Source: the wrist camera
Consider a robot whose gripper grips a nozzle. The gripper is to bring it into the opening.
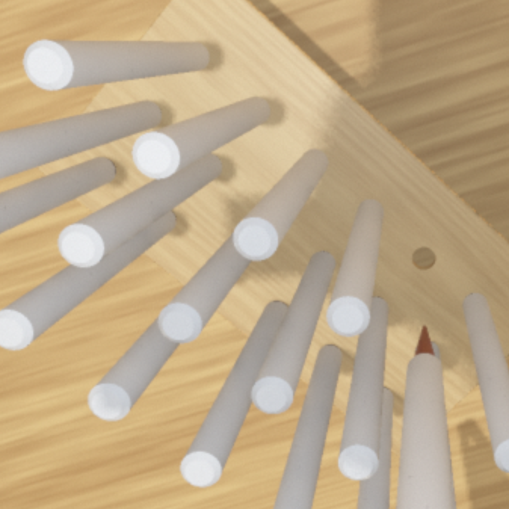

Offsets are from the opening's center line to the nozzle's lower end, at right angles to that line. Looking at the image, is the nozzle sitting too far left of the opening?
Yes
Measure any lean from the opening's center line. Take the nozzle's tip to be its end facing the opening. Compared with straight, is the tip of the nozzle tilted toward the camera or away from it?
The tip is tilted 8° away from the camera.
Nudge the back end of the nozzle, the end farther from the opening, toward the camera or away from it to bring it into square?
Away from it
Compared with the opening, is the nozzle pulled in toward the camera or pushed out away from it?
Pushed out
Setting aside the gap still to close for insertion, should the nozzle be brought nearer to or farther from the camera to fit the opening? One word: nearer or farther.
nearer
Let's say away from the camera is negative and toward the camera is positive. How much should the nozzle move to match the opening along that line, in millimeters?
+9.9 mm
